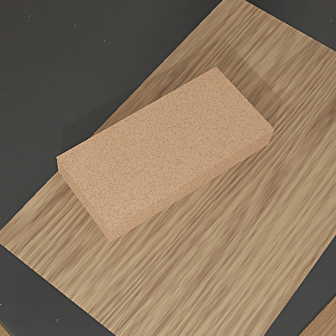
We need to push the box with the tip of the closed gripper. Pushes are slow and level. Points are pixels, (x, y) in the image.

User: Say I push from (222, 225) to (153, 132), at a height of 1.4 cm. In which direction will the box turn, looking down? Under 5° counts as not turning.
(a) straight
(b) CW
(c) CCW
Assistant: a
